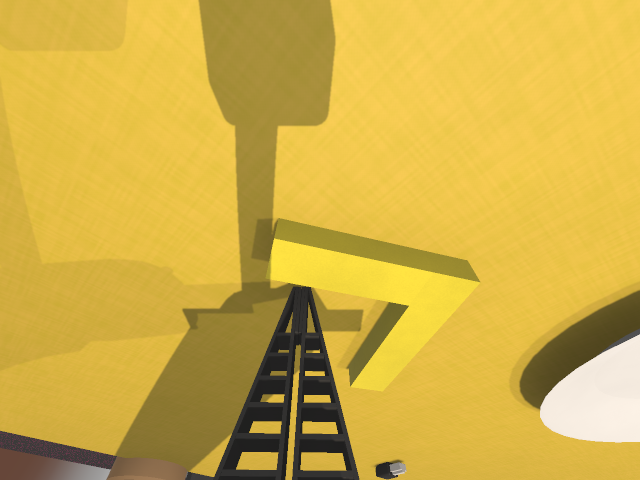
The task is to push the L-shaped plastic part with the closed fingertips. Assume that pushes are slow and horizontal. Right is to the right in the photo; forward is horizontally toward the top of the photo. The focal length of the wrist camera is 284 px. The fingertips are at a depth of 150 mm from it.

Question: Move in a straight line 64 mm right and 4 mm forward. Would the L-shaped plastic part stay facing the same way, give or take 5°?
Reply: No.

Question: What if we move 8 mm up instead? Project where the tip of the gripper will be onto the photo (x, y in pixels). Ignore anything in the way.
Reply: (301, 305)
